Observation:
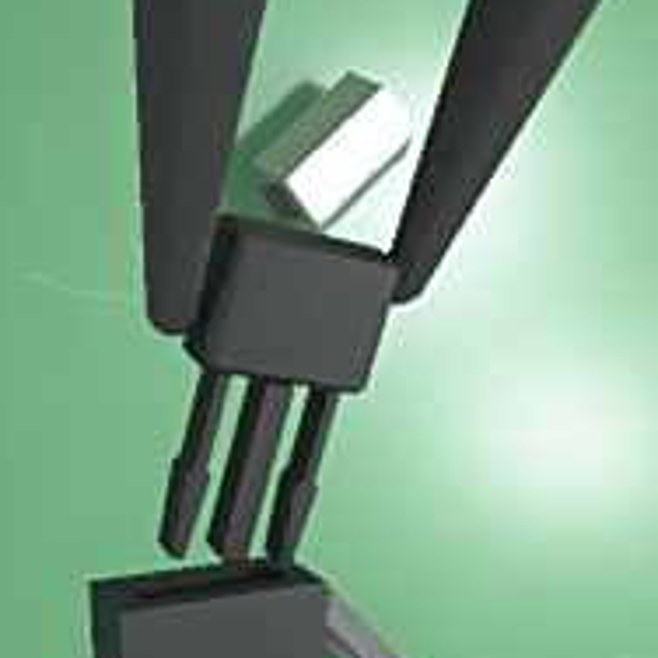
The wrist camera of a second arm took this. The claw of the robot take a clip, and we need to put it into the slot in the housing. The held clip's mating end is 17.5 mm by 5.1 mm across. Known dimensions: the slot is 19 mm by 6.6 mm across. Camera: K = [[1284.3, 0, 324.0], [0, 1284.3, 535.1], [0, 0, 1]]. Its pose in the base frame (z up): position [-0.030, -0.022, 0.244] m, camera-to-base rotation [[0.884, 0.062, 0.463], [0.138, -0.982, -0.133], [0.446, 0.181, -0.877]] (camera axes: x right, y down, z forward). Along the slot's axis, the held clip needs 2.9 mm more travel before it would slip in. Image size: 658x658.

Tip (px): [224, 554]
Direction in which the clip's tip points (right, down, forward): [-0.27, 0.91, 0.32]
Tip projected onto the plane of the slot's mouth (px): [225, 577]
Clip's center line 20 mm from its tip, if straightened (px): [220, 387]
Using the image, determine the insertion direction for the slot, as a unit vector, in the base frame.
[0.19, -0.98, -0.07]
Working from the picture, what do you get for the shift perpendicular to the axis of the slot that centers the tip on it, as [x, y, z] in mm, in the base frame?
[-2.4, -0.5, 0.3]
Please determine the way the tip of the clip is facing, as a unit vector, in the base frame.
[-0.04, -0.97, -0.24]
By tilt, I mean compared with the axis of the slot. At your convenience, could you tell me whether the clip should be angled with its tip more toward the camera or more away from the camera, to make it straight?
Toward
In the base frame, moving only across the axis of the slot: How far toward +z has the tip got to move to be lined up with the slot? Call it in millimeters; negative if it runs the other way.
0.3
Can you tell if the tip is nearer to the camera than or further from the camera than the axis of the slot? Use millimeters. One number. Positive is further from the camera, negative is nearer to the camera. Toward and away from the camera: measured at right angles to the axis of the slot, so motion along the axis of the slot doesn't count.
1.2
